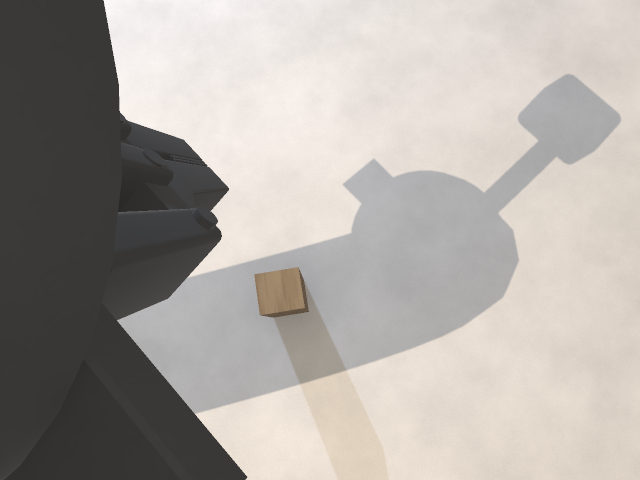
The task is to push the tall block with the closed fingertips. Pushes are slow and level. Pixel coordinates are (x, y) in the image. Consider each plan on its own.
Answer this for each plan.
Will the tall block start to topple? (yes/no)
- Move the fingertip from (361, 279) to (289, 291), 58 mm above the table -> yes
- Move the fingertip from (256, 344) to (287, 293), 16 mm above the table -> no
